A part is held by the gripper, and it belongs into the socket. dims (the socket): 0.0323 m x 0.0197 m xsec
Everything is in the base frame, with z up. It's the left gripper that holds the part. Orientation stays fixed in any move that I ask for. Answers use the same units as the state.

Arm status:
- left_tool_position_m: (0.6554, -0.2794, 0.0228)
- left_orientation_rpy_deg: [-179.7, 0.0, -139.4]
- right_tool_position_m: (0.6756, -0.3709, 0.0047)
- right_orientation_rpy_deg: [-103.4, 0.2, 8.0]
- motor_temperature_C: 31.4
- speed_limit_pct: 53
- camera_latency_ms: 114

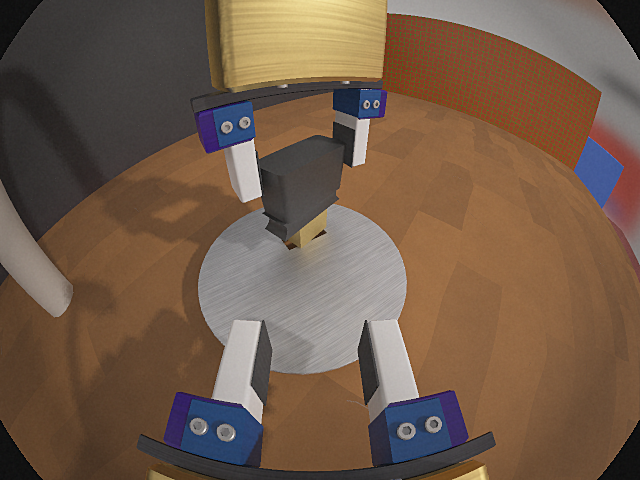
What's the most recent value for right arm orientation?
[-103.4, 0.2, 8.0]
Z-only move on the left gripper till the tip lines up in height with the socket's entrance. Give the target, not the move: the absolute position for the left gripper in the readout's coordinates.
(0.6554, -0.2794, 0.0227)
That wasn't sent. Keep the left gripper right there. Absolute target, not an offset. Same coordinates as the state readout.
(0.6554, -0.2794, 0.0228)
